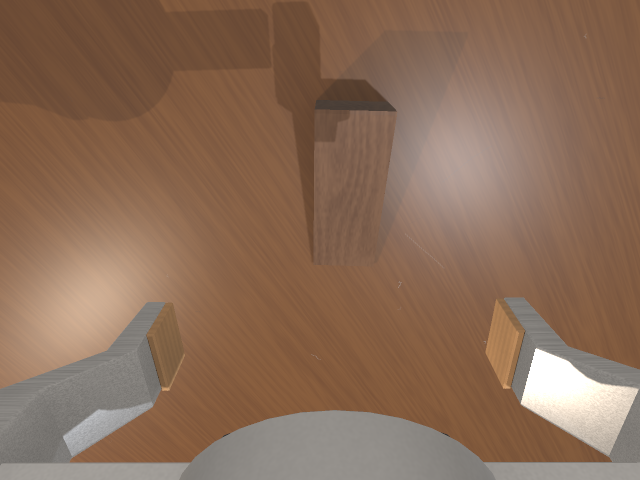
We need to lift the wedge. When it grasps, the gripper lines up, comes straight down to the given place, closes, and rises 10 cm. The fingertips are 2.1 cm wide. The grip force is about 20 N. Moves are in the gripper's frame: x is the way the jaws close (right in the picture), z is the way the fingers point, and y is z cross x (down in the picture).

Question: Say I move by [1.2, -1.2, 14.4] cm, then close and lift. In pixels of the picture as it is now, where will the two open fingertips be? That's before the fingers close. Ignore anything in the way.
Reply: [271, 164] and [429, 160]

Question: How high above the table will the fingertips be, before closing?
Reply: 1.1 cm

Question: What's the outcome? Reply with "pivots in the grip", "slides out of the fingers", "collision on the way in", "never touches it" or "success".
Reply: success

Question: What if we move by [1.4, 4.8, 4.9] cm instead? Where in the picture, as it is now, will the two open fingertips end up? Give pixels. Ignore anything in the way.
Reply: [261, 343] and [466, 340]

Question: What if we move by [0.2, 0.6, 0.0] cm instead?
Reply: [188, 343] and [492, 340]

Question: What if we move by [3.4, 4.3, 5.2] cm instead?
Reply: [301, 329] and [508, 327]

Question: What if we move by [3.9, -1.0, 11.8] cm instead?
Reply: [313, 180] and [488, 176]

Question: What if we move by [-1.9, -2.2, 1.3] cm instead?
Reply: [122, 249] and [425, 244]

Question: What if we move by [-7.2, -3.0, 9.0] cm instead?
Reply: [84, 163] and [283, 158]

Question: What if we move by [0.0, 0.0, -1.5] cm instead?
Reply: [162, 363] and [509, 360]

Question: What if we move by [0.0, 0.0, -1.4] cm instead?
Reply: [163, 361] and [508, 358]
